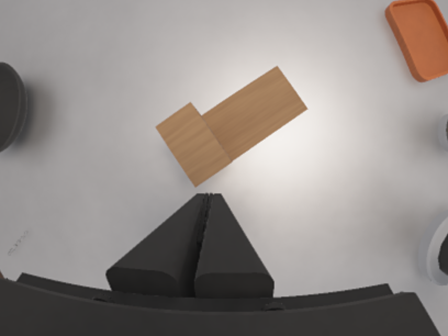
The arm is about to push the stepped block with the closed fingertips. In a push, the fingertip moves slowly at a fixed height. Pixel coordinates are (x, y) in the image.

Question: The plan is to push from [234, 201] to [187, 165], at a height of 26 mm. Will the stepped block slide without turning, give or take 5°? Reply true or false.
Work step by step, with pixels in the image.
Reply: In the image, it goes mostly left.
The center of mass is at [219, 134].
The push's line passes below the center of mass.
Pushing left, below the center of mass, turns it clockwise.
Answer: false
